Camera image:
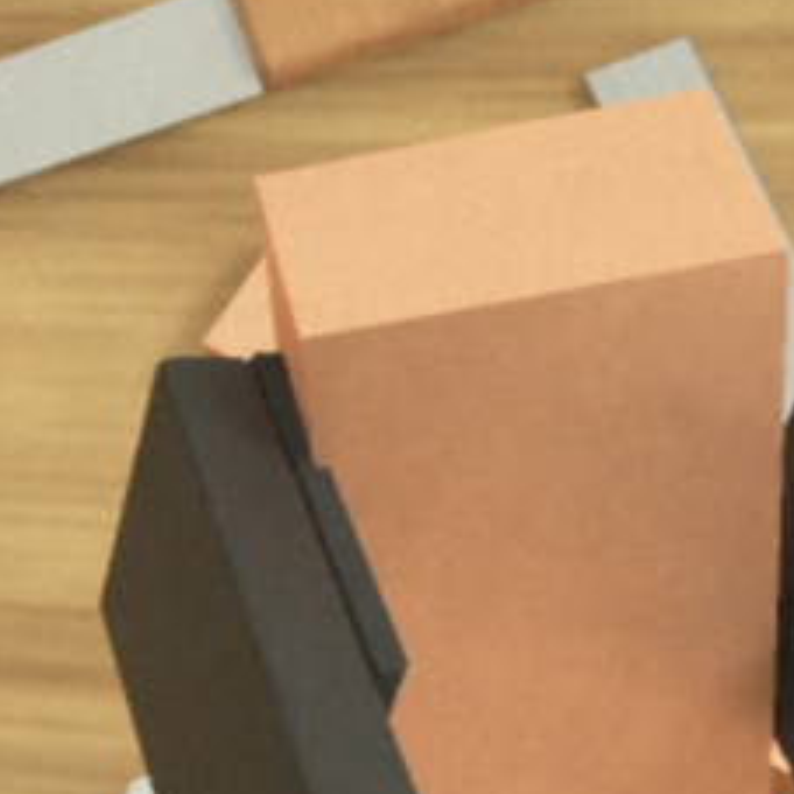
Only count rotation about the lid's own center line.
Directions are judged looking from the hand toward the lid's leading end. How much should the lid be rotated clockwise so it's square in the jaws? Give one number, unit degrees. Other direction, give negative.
18

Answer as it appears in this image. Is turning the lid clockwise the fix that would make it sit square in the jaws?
yes

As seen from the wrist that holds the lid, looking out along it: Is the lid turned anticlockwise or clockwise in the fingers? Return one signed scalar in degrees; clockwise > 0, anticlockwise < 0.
-18

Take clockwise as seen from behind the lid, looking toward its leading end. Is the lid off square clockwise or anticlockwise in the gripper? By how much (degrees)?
anticlockwise, 18 degrees
